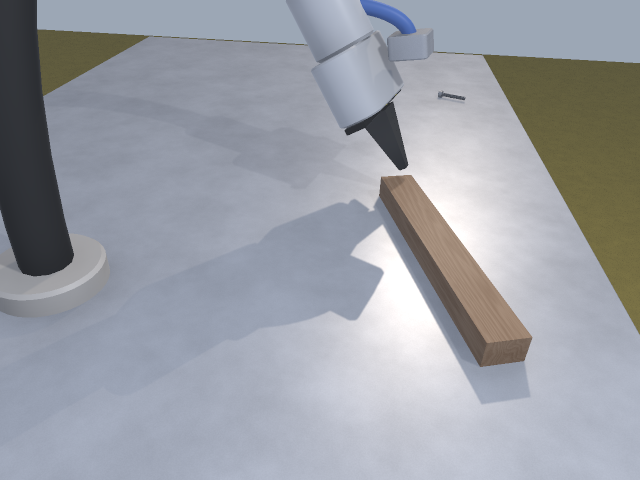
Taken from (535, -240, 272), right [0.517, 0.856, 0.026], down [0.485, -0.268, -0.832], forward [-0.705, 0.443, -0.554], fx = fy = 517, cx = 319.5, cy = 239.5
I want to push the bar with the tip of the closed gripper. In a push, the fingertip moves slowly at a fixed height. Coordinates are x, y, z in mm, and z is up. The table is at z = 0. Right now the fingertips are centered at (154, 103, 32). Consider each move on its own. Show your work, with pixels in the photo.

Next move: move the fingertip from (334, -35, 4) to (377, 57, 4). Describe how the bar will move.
Center of mass: (438, 250)
Path: (408, 335) to (538, 327)
Looking along the push, its line passes 96 mm right of the center of mass.
Pushing on the right turns it counterclockwise.
Answer: It slides, and turns counterclockwise by about 20° (seen from above).

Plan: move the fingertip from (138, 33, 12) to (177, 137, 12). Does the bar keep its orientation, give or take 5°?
Center of mass: (438, 250)
Path: (340, 193) to (439, 186)
Looking along the push, its line passes 116 mm left of the center of mass.
Pushing on the left turns it clockwise.
Answer: No
